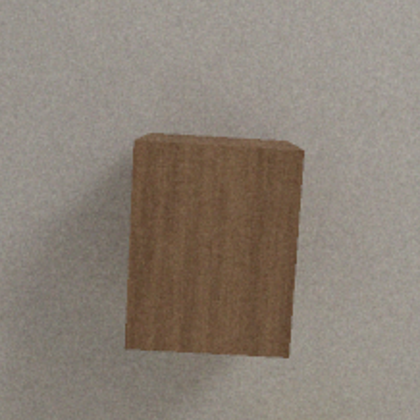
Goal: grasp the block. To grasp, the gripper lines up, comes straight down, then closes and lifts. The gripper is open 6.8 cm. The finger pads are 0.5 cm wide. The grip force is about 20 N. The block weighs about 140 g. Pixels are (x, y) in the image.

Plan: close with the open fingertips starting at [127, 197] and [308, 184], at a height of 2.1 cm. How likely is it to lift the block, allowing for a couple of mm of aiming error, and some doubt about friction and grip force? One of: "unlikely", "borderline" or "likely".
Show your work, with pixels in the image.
Way in: clear.
The fingers overlap it by 4.2 cm from their tips.
Width at the pads: 5.5 cm
Once gripped, the pads press on it about 10° from head-on.
Weight: about 140 g
Center of mass: [213, 235], 1.5 cm horizontally from the middle of where it's gripped
The pads can hold that.
Answer: likely
